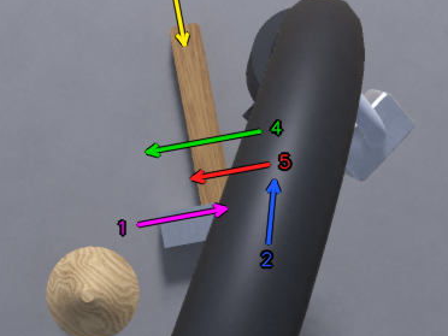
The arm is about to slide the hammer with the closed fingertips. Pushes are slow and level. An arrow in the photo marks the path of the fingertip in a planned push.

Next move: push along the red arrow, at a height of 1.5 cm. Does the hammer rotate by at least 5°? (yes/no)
yes
